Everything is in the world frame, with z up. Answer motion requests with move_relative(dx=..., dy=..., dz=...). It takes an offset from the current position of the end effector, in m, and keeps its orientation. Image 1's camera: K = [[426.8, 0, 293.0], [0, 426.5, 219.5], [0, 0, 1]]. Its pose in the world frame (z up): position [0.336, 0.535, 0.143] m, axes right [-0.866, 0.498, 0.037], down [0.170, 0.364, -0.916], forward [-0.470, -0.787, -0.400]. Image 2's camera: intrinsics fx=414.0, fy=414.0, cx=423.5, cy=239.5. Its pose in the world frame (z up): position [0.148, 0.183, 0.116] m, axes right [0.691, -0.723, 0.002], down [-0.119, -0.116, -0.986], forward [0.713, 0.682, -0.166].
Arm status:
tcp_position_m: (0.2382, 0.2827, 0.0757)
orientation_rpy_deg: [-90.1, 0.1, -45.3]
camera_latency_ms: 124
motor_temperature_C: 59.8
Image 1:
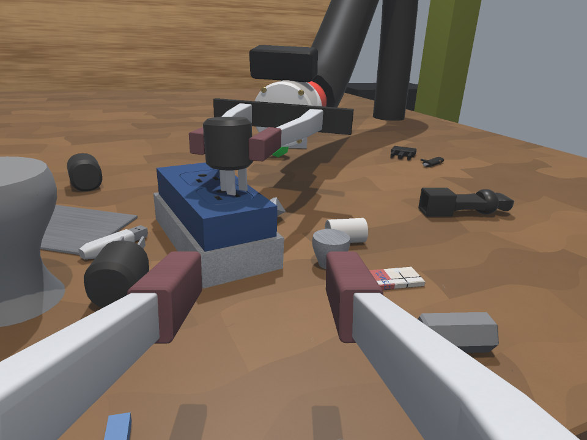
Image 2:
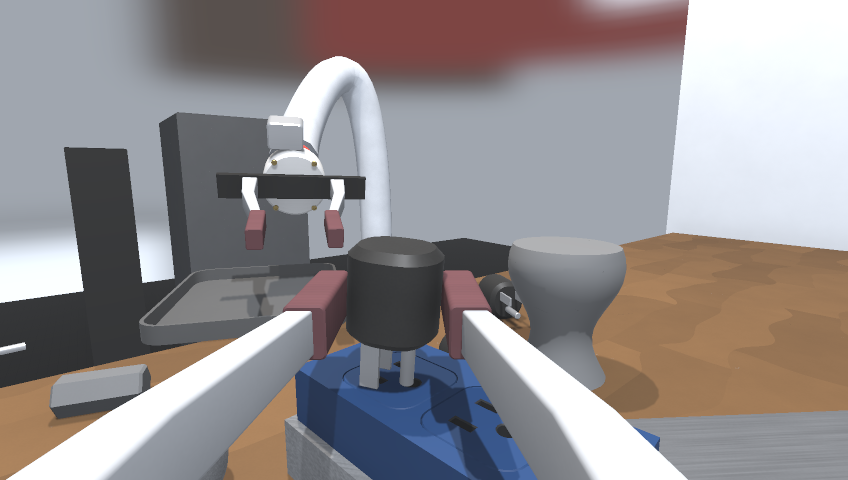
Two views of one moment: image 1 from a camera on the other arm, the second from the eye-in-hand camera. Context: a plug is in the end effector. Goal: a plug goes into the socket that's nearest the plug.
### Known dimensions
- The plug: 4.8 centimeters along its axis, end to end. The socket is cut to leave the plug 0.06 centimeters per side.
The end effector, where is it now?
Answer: (0.2382, 0.2827, 0.0757)
